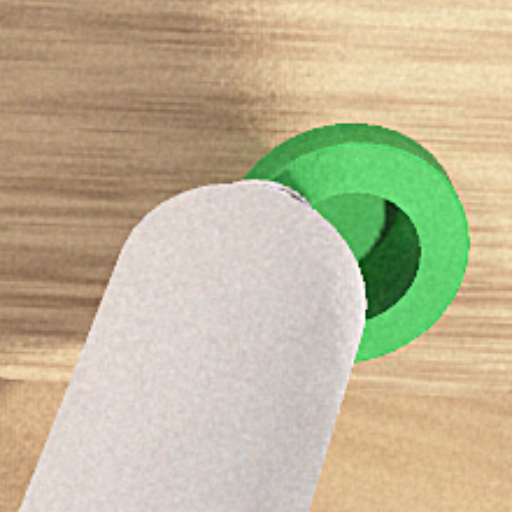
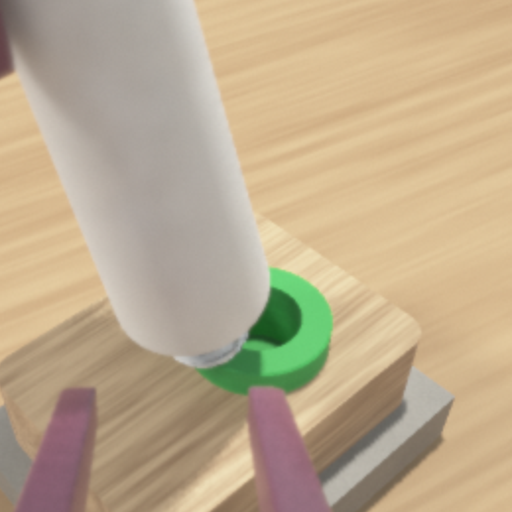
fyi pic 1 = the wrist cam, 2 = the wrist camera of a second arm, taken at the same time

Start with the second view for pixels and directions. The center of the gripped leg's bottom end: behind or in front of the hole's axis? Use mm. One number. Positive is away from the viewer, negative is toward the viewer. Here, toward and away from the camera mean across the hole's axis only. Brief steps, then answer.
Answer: The second view: tip at (205, 331), hole at (258, 316)
The first view: tip at (258, 242), hole at (348, 260)
Let g be the gap along the axis, d the offset away from the second view's camera, and s the offset to the right in the second view
s ≈ -9.5 mm
In the second view it looks -3.3 mm out along the axis: 0.67 g + 0.74 d + 0.04 s = -3.3
In the first view it looks -8.8 mm across the axis (right is positive): 0.93 d + 0.37 s = -8.8
Solving: g = 1.9 mm, d = -5.7 mm
Final answer: -5.7
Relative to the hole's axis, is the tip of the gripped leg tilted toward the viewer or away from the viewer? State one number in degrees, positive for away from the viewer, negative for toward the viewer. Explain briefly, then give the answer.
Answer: Tip at (205, 331)
50 mm back along its center line: (138, 135)
If it were straight, that would be at (201, 87)
The difference has a component of 39.0 px toward the viewer
At about 4.36 px/mm, that's 39.0 / 4.36 = 8.9 mm
Its back end leans asin(8.9 / 50) = 10° that way, so its tip points away from the viewer
Final answer: +10
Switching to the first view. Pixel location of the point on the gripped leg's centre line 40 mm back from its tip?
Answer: (192, 433)
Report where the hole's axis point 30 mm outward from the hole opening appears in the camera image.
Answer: (392, 396)
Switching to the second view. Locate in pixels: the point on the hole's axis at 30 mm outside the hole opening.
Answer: (264, 189)
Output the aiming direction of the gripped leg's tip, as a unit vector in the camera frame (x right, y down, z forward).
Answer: [0.21, 0.53, 0.82]
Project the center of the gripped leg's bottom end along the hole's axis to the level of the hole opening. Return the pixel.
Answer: (206, 338)
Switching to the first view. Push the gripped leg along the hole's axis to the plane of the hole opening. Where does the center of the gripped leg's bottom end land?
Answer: (256, 235)
